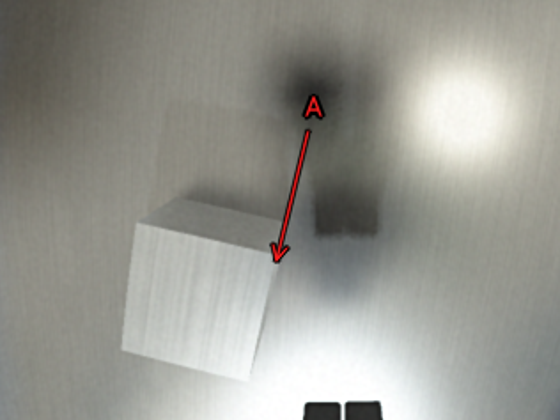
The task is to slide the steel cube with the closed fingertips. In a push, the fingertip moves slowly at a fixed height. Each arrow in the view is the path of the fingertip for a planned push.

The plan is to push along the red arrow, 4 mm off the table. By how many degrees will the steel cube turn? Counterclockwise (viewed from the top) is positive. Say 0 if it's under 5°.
-27
